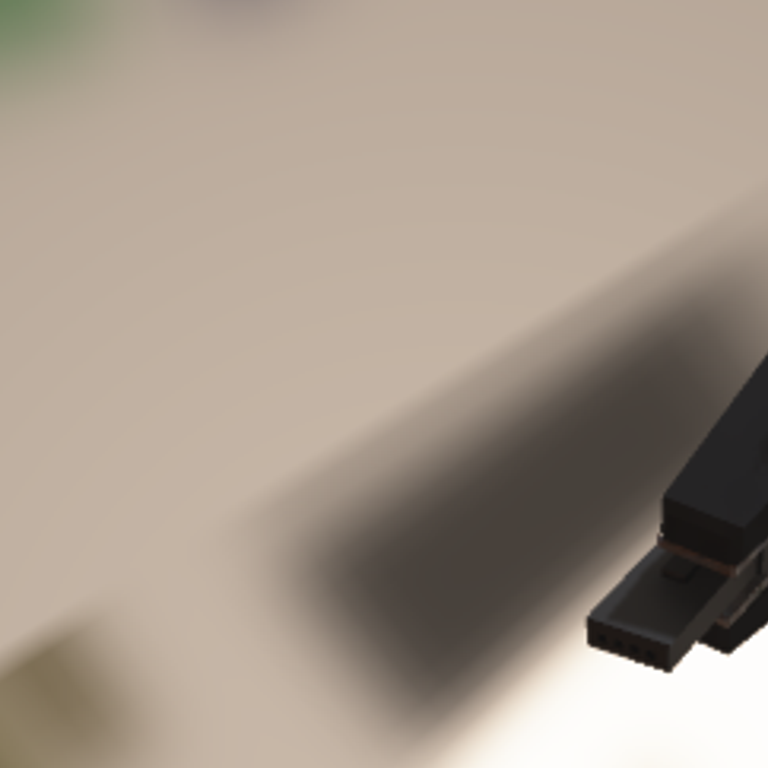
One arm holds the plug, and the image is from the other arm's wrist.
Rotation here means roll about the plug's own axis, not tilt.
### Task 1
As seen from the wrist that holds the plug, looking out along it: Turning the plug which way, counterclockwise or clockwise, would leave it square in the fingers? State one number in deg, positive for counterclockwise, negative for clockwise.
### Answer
5
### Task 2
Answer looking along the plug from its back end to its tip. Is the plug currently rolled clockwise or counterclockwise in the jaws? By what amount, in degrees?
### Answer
5° clockwise
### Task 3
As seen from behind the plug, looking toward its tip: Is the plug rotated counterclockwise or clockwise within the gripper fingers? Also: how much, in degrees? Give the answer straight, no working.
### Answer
5° clockwise
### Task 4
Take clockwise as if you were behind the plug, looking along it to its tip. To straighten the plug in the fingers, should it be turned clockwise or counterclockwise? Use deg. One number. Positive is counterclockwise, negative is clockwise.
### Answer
5
